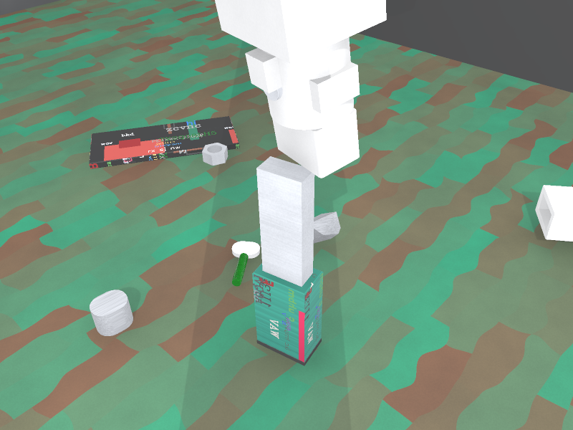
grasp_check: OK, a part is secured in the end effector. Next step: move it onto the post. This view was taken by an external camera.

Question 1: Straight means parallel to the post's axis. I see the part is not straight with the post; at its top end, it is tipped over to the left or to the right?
It is tipped to the left.

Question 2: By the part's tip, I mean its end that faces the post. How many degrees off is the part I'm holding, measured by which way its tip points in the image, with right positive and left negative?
7°

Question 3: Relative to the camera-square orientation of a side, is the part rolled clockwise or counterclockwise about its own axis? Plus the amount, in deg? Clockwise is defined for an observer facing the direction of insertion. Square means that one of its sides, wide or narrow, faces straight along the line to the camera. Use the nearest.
counterclockwise, 33°

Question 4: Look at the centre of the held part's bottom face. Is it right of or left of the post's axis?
right

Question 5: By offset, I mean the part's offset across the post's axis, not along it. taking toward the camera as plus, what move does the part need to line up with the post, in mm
+10 mm

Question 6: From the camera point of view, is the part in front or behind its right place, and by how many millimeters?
Behind, 10 mm

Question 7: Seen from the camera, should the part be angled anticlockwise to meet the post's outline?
Yes

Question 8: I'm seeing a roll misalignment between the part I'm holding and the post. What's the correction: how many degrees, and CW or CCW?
24° CCW

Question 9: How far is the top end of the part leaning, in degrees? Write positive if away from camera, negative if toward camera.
-3°
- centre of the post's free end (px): (285, 168)
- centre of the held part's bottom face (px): (317, 152)
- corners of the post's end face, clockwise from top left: (256, 168), (270, 156), (314, 169), (301, 182)
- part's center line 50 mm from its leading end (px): (303, 47)
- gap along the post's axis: 0.002 m
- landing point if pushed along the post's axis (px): (317, 156)
